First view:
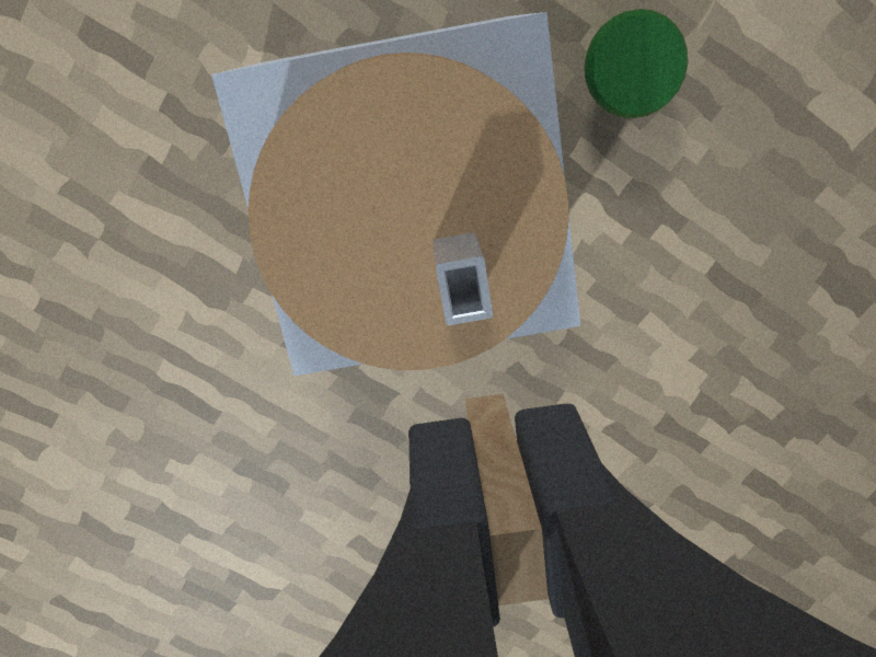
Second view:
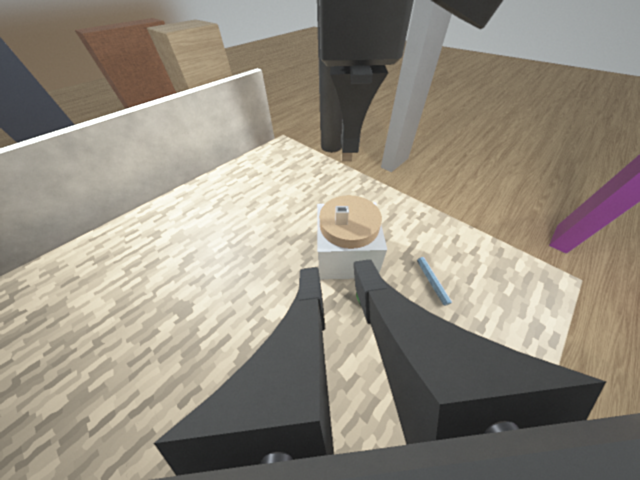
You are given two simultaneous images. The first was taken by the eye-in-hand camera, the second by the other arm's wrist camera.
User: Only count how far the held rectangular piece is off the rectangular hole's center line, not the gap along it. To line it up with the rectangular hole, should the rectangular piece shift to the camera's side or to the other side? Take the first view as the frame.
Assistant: the other side
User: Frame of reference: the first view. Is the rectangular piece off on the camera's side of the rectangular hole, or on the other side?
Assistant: the camera's side
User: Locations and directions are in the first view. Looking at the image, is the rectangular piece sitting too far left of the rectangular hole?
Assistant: Yes
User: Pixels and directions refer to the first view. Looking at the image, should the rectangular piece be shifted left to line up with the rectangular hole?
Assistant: No
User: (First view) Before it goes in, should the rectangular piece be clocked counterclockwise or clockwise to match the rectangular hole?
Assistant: counterclockwise
